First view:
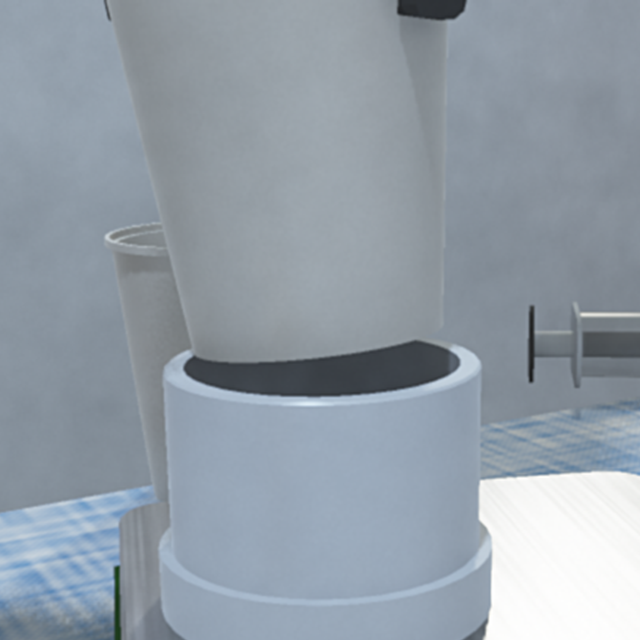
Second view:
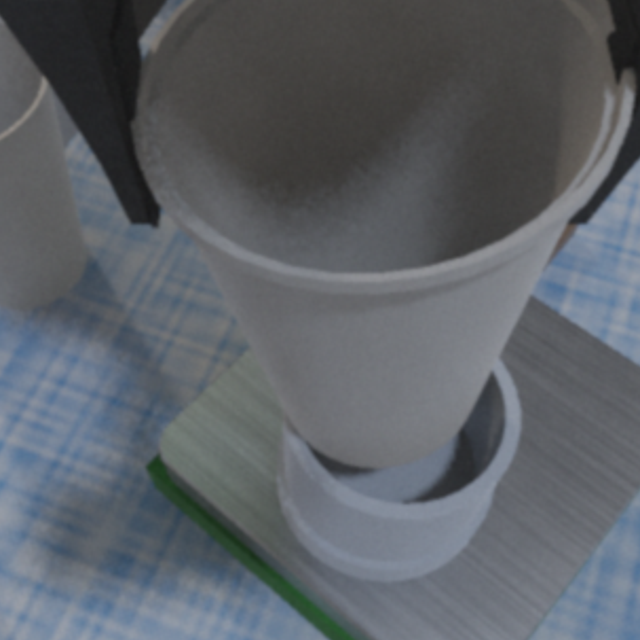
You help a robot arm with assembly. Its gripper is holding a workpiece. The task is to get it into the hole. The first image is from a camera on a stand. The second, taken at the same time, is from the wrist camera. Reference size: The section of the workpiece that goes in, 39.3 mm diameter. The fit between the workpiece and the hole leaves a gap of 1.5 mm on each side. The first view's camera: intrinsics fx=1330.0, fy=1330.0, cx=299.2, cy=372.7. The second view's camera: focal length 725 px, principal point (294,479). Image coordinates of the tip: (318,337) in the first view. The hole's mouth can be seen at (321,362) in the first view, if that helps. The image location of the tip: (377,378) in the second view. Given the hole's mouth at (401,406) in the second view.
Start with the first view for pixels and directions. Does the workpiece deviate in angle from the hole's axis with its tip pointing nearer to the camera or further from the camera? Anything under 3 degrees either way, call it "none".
Nearer
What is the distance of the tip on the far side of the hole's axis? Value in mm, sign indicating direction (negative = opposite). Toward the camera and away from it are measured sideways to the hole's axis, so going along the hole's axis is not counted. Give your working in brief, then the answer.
The first view: tip at (318,337), hole at (321,362)
The second view: tip at (377,378), hole at (401,406)
Let g be the gap along the axis, d the offset away from the first view's camera, and s the offset to the right in the first view
s ≈ -0.5 mm
In the first view it looks 3.9 mm out along the axis: 0.97 g + 0.23 d = 3.9
In the second view it looks -6.1 mm across the axis (right is positive): -0.84 d + 0.55 s = -6.1
Solving: g = 2.4 mm, d = 6.9 mm
=> 6.9
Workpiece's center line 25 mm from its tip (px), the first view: (299,177)
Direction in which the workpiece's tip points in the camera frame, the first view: [0.11, 0.98, 0.17]
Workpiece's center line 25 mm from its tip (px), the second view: (376,304)
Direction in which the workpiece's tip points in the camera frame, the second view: [0.11, 0.38, 0.92]
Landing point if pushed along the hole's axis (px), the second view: (376,384)
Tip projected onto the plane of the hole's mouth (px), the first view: (318,351)
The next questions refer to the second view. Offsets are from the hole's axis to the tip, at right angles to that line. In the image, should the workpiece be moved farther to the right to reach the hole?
Yes
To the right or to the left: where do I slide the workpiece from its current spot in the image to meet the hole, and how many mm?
To the right, 6.0 mm
